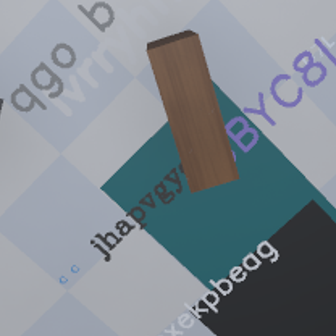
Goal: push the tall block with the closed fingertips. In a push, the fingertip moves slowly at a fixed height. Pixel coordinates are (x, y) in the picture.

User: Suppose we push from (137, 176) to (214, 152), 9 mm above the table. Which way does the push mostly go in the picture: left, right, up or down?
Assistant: right

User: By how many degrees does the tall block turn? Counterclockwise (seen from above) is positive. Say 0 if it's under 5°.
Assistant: 29
